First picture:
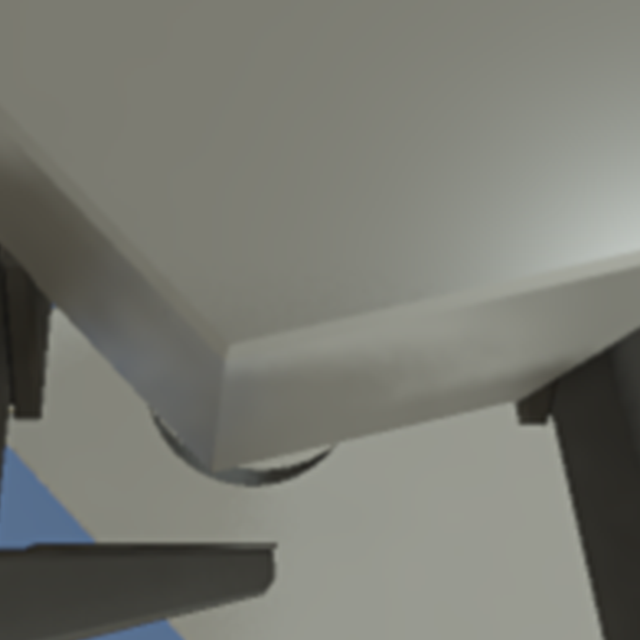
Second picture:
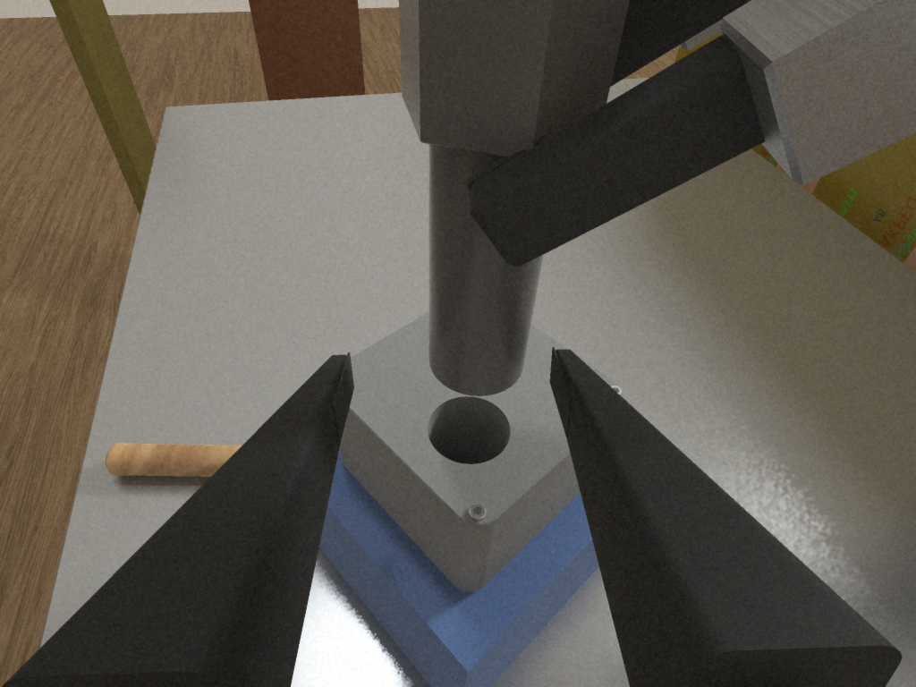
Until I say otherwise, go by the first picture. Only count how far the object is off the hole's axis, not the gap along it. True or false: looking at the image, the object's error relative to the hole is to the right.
False
